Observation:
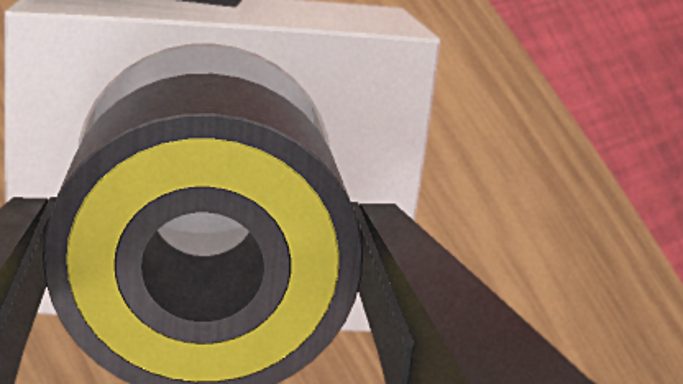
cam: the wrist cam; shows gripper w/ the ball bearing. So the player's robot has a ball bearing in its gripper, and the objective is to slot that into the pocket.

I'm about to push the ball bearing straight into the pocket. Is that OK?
Yes. It's lined up and straight, so push it straight in.
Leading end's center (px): (203, 208)
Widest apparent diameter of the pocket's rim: 248 px
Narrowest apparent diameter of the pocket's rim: 231 px
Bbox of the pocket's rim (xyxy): [80, 47, 327, 280]
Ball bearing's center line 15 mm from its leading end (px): (203, 247)
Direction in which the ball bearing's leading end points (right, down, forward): [0.01, -0.30, 0.95]
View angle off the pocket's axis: 20°
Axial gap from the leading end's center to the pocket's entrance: 18.1 mm
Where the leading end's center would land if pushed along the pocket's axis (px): (203, 169)
